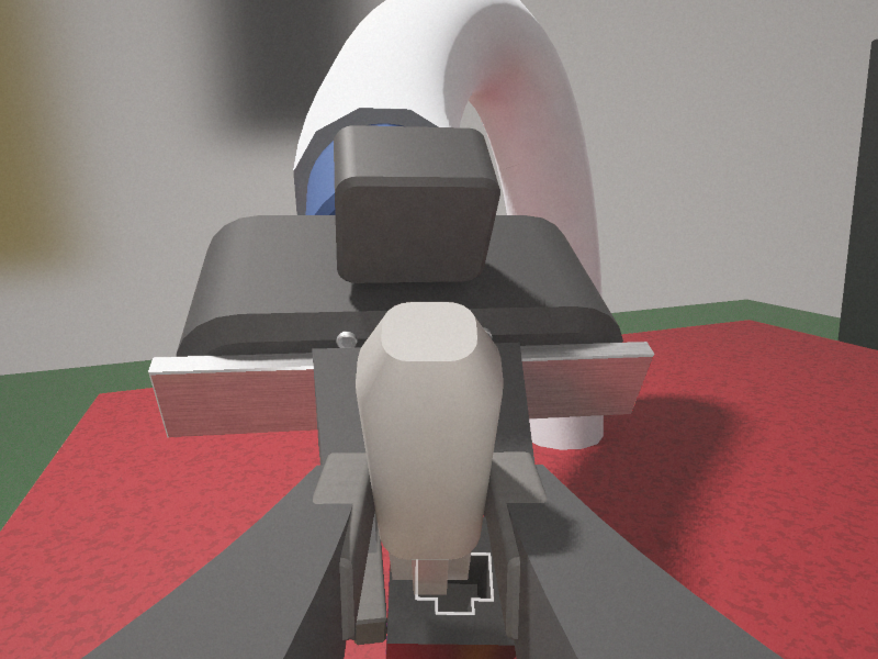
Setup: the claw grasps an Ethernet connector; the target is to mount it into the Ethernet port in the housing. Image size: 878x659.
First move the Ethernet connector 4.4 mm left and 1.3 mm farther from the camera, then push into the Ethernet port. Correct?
Not yet. That move goes the wrong way. Tilt the Ethernet connector's tail end 4 degrees right, pivoting on its leading end. Move the Ethernet connector 4.4 mm right and 1.3 mm farther from the camera. Then push it straight in.
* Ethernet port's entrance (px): (454, 575)
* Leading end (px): (430, 558)
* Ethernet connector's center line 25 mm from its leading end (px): (429, 487)
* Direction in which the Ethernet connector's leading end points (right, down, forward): [0.00, 0.65, 0.76]
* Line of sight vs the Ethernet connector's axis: 20 degrees
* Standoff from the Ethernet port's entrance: 7.9 mm
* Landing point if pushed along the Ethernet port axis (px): (426, 576)
